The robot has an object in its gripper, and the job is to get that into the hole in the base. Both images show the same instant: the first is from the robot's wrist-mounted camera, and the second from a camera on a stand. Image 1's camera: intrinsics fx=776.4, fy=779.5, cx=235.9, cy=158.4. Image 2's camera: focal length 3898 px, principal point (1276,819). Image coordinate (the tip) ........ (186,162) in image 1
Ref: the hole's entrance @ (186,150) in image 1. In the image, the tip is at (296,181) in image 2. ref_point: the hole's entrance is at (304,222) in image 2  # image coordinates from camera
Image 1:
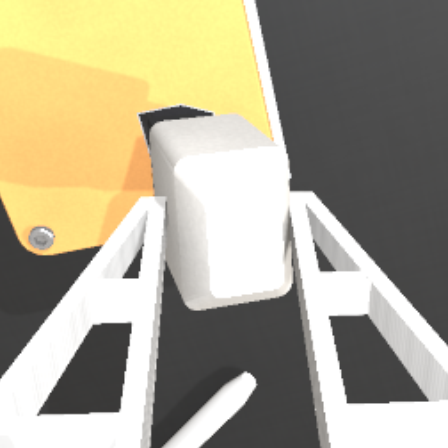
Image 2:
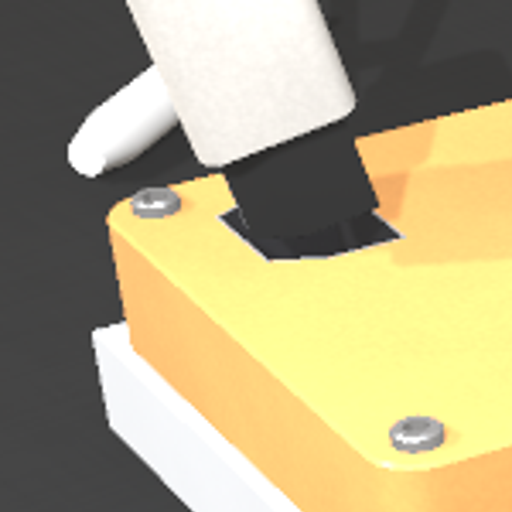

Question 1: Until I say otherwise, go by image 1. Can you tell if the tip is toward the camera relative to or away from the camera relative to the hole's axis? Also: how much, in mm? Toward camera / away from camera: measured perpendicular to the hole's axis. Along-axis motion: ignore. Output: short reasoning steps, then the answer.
Image 1: tip at (186,162), hole at (186,150)
Image 2: tip at (296,181), hole at (304,222)
Let g be the gap along the axis, d the offset away from image 1's camera, and s the offset to the right in image 1
s ≈ 0.2 mm
In image 1 it looks 2.3 mm out along the axis: 0.47 g + 0.88 d = 2.3
In image 2 it looks 4.5 mm out along the axis: 0.92 g + 0.4 d - 0.02 s = 4.5
Solving: g = 4.9 mm, d = 0.0 mm
Final answer: 0.0 mm
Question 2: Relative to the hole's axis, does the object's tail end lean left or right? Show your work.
Tip at (186,162)
30 mm back along its center line: (222,211)
If it were straight, that would be at (181,252)
The difference has a component of 38.6 px right
At about 6.15 px/mm, that's 38.6 / 6.15 = 6.3 mm
Its tail end leans asin(6.3 / 30) = 12° that way, so its tip points left
Final answer: right
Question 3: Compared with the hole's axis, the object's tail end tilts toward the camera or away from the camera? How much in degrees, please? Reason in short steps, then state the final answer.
Tip at (186,162)
30 mm back along its center line: (222,211)
If it were straight, that would be at (181,252)
The difference has a component of 36.9 px toward the camera
At about 5.13 px/mm, that's 36.9 / 5.13 = 7.2 mm
Its tail end leans asin(7.2 / 30) = 14° that way, so its tip points away from the camera
Final answer: 14° toward
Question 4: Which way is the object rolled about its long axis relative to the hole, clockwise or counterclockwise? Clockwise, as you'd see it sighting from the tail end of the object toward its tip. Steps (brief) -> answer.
Across its tip, its midline runs from (151,166) to (220,158)
Matched to the hole, that would run from (152,173) to (219,151)
So it's rolled about 11° clockwise
Final answer: clockwise
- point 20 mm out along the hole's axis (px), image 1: (183,203)
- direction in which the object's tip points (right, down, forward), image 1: [-0.26, -0.26, 0.93]
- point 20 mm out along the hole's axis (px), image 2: (278,51)
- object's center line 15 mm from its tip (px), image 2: (251,75)
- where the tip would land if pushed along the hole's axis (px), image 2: (303,222)
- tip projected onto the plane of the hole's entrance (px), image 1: (186,150)
